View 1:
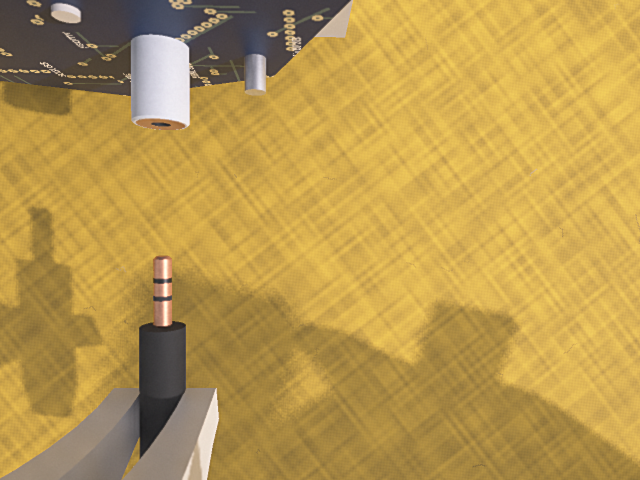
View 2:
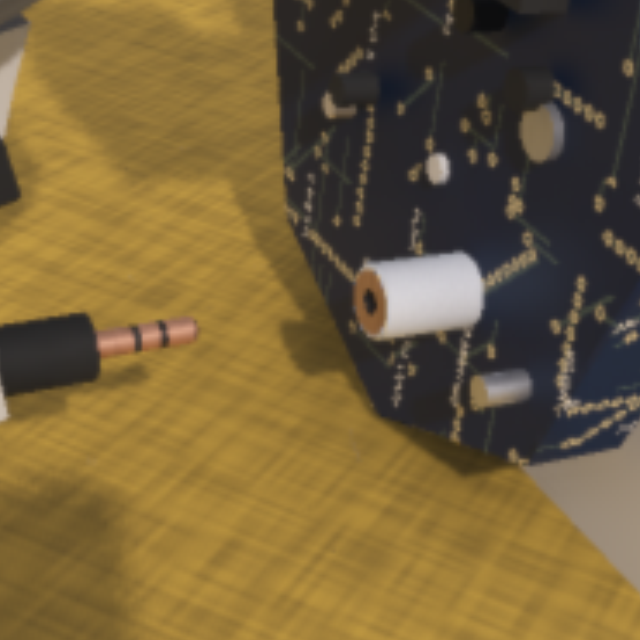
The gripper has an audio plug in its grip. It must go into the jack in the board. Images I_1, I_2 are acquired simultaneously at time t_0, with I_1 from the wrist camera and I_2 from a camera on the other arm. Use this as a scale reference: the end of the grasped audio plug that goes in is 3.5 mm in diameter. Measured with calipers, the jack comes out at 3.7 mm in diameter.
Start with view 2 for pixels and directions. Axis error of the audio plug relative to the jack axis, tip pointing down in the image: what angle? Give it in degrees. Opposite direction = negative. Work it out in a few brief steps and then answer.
Tip at (195, 328)
20 mm back along its center line: (41, 354)
If it were straight, that would be at (42, 349)
The difference has a component of 5.2 px down in the image
At about 8.15 px/mm, that's 5.2 / 8.15 = 0.6 mm
Its tail end leans asin(0.6 / 20) = 2° that way, so its tip points up in the image
So: -2
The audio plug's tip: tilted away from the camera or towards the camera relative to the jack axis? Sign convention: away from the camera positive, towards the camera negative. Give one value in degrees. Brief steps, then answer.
If it were straight, the audio plug would be seen about 69° from end-on
It's seen about 72° from end-on
Its tail end leans 72 - 69 = 3° away from the camera, so its tip points towards the camera
So: -3
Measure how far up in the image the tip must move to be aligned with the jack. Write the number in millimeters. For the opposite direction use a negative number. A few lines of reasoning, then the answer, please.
Tip at (195, 328), jack at (370, 302)
Gap along the axis ≈ 25.7 mm
Pushed straight in, it lands at (370, 305)
Its miss has a component of 3.1 px down in the image
Scale that way ≈ 7.31 px/mm
Offset = 3.1 / 7.31 = 0.4 mm
So: 0.4
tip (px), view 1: (162, 256)
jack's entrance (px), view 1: (161, 124)
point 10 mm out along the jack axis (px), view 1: (161, 175)
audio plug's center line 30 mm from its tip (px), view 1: (162, 404)
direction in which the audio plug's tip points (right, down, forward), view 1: [0.02, -1.00, -0.06]
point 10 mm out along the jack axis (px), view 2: (304, 310)
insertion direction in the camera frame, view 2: [0.86, -0.12, 0.49]
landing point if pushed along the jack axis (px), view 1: (162, 125)
